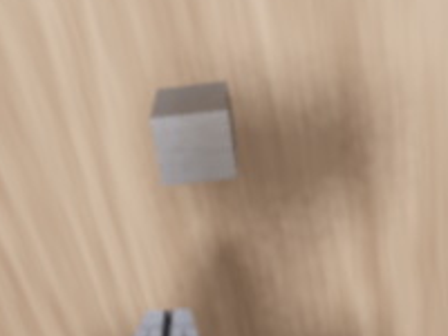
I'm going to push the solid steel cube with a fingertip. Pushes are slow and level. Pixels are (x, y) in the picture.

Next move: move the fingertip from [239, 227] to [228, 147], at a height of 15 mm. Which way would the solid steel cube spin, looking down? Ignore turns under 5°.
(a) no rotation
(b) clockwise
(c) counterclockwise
c
